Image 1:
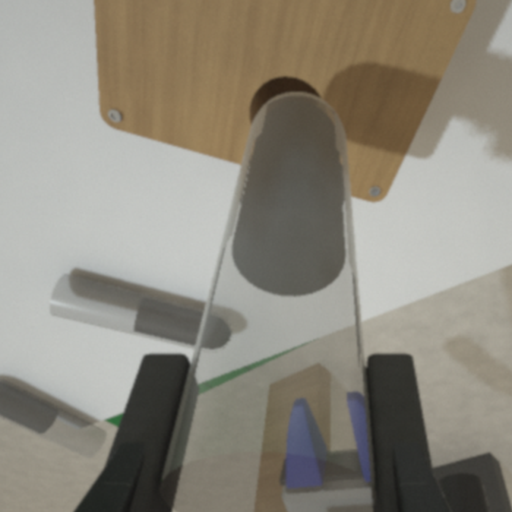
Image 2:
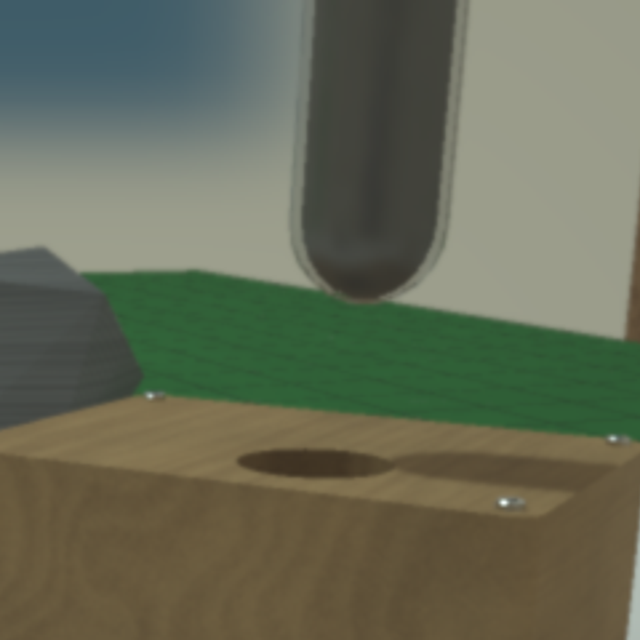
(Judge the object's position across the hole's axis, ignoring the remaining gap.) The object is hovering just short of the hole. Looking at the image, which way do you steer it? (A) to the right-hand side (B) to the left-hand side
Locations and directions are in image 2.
B
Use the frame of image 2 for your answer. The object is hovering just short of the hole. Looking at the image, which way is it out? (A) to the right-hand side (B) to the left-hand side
A
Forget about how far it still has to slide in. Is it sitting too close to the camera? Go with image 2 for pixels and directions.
No
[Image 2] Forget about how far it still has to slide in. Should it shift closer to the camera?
Yes
